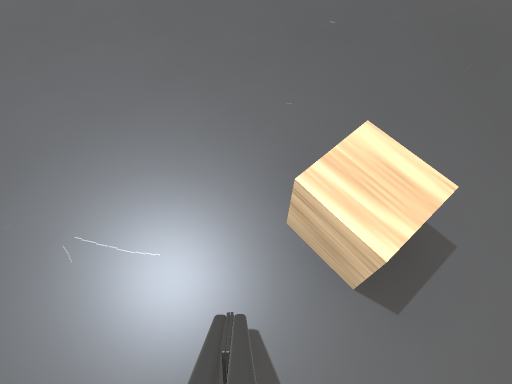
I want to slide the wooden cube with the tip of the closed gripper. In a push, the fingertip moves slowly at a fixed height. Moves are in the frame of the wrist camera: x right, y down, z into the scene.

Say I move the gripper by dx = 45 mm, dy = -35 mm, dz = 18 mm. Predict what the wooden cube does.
It slides along with almost no turn.

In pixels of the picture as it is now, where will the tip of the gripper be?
(341, 229)

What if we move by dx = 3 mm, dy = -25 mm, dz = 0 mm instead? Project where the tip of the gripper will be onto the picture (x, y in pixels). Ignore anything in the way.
(240, 262)
